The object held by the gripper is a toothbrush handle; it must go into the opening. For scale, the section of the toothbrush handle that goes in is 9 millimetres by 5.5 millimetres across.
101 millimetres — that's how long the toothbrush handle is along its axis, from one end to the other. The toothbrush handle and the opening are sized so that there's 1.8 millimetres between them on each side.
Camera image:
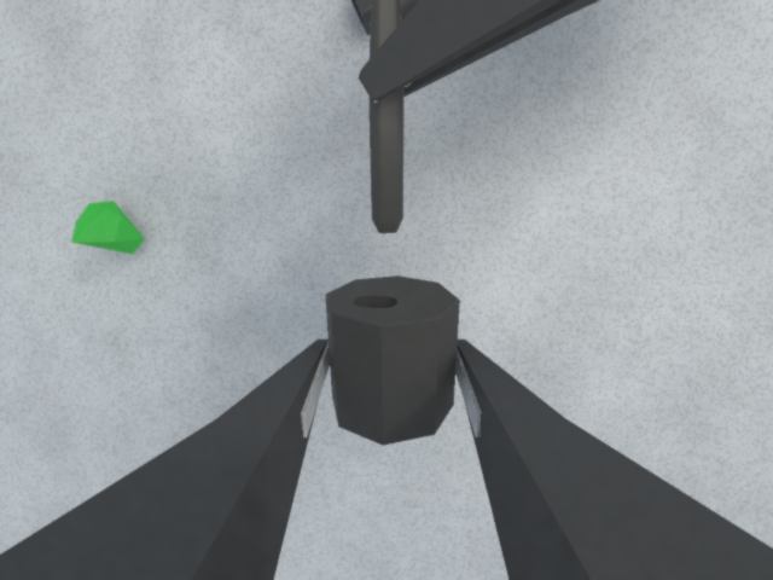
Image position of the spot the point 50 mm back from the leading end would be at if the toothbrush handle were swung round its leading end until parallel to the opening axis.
(385, 23)
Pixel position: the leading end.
(387, 232)
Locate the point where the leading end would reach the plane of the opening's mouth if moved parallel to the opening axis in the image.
(388, 293)
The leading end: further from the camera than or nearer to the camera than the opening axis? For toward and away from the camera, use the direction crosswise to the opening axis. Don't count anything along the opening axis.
Further
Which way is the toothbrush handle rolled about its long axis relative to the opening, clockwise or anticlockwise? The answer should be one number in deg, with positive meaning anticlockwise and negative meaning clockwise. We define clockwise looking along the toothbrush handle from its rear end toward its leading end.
21
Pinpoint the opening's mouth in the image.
(375, 301)
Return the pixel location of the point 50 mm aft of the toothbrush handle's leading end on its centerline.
(385, 23)
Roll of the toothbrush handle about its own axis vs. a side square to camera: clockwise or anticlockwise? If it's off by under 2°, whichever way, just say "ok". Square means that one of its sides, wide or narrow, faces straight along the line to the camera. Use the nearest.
Anticlockwise
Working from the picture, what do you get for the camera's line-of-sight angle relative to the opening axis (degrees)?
68°
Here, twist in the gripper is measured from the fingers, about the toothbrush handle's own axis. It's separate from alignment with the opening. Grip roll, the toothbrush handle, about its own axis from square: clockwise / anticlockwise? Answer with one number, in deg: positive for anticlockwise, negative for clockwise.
21
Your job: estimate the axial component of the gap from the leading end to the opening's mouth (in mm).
18.6 mm
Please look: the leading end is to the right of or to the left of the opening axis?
Right
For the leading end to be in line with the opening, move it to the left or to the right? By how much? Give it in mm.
Left, 3.6 mm
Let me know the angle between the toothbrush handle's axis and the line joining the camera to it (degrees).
79°
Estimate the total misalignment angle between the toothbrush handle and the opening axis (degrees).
0°
